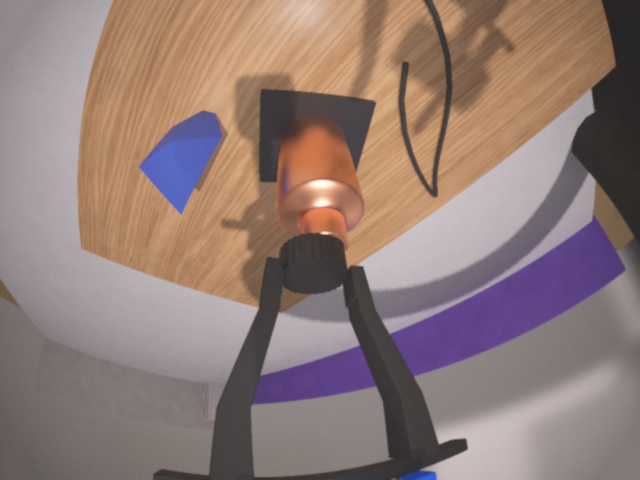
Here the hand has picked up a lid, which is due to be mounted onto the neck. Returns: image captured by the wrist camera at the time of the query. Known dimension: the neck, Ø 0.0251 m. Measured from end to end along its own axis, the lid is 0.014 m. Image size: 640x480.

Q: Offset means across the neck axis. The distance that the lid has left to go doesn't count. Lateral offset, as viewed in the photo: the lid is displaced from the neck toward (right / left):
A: Left

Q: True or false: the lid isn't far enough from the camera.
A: True

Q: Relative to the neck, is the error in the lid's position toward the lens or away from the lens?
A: Toward the lens
